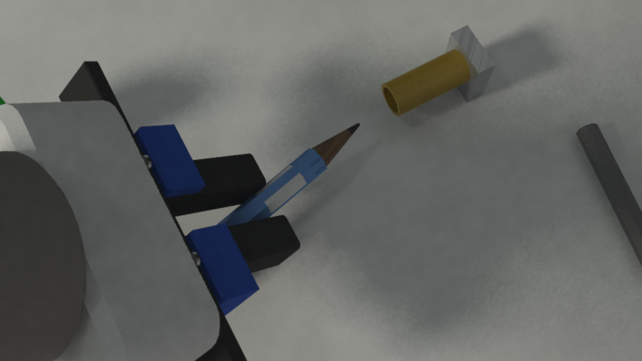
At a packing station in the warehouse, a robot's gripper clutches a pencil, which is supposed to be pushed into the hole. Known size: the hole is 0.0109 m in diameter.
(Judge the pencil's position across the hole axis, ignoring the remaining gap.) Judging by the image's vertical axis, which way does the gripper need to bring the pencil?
Up
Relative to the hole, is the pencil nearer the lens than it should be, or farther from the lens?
Nearer
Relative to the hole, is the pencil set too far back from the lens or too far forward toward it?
Too far forward toward the lens, 6.5 mm.
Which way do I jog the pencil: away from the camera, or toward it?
away
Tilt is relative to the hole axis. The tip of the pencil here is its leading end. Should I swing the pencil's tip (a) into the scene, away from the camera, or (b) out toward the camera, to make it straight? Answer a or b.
b
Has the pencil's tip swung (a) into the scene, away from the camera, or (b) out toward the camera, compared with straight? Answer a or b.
a
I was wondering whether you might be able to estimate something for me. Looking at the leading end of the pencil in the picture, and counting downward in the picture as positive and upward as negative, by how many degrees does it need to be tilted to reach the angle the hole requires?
+13°
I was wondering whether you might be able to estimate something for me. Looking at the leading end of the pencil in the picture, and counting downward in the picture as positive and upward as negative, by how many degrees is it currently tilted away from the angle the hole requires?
-13°
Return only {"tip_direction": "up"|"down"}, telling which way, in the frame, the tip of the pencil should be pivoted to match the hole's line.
{"tip_direction": "down"}
